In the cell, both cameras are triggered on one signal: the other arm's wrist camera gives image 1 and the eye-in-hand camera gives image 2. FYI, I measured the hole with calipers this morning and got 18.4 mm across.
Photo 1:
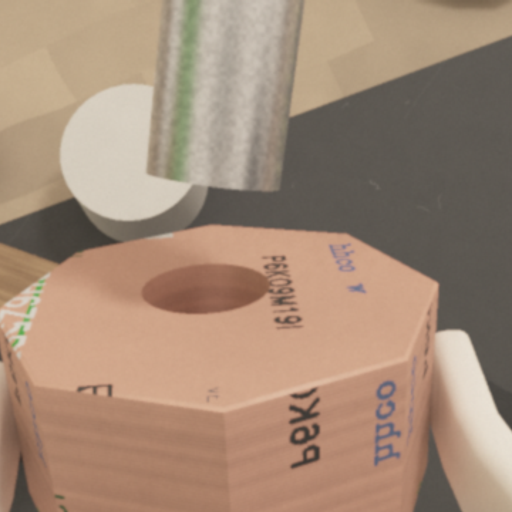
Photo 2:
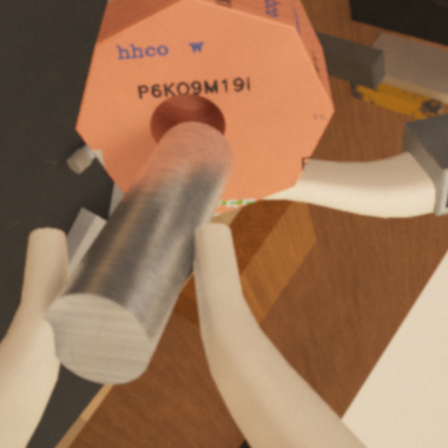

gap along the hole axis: 16 mm
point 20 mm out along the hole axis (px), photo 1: (195, 146)

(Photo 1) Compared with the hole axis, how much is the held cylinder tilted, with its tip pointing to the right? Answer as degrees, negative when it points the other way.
-11

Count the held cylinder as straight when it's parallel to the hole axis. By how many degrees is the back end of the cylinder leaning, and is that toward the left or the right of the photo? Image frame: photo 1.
11°, toward the right.

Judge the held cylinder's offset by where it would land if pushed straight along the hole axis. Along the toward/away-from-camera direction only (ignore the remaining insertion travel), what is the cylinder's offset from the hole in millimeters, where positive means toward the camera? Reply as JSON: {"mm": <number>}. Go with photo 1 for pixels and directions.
{"mm": 3}

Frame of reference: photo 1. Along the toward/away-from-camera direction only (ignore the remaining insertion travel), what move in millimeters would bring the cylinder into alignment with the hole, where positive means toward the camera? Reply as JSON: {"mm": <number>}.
{"mm": -3}

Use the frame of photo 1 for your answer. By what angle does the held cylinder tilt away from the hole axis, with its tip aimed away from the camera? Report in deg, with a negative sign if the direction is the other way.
-11
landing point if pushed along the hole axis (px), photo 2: (197, 119)
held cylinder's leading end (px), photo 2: (195, 158)
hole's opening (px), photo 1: (205, 287)
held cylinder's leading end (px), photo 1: (212, 180)
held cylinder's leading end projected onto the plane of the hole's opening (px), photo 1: (220, 293)
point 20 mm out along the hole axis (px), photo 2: (183, 177)
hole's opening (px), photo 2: (187, 126)
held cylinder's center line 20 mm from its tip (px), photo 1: (231, 17)

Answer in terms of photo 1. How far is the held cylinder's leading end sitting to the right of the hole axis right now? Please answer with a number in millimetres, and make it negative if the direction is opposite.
2

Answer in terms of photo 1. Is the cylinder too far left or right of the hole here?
right
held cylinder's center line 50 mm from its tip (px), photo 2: (125, 286)
